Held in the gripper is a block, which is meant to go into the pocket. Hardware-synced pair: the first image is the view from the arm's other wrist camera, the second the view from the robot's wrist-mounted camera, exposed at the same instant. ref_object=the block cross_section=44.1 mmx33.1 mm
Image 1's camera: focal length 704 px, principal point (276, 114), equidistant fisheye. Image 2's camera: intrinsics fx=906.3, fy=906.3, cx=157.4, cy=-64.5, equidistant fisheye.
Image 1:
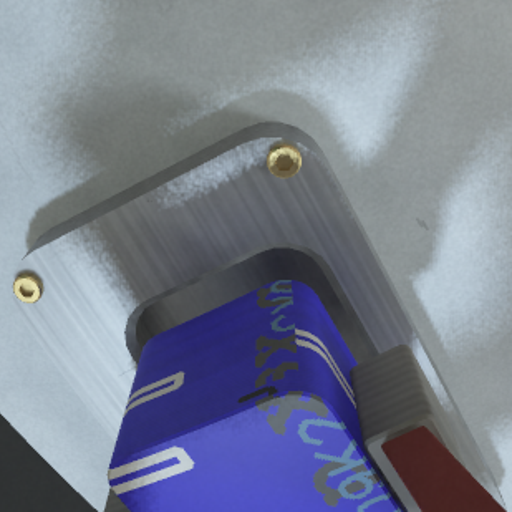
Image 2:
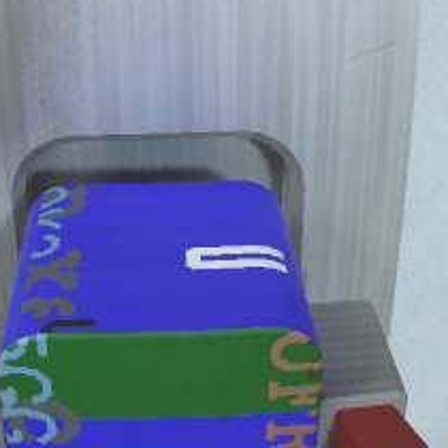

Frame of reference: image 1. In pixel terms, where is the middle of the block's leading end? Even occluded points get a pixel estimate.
(274, 403)
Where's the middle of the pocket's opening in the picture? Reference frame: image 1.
(271, 382)
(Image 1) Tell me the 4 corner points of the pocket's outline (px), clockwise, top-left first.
(117, 322), (301, 236), (412, 429), (246, 496)
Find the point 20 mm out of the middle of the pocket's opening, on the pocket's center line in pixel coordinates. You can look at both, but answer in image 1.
(271, 451)
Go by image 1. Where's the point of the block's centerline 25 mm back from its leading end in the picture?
(276, 499)
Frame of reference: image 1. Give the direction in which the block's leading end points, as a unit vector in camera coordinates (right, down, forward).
[-0.02, -0.22, 0.97]
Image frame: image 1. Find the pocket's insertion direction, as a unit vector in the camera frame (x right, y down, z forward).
[-0.01, -0.23, 0.97]
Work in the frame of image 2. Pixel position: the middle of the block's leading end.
(158, 317)
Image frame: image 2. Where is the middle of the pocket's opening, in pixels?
(160, 290)
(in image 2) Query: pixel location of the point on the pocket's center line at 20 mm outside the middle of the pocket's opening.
(165, 379)
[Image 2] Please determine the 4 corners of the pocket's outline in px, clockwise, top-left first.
(19, 147), (294, 139), (280, 403), (47, 410)
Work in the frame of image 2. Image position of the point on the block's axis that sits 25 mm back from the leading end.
(161, 442)
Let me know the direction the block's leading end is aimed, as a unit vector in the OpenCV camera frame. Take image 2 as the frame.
[-0.02, -0.22, 0.97]
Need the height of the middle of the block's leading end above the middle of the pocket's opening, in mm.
7 mm
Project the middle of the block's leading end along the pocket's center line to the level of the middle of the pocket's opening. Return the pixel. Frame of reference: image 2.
(157, 290)
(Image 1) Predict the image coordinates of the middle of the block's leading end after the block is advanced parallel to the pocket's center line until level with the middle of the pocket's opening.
(274, 381)
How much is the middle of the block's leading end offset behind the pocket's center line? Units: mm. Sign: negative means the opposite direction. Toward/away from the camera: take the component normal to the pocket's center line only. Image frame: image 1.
0
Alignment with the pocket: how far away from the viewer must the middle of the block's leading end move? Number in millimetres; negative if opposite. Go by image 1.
0
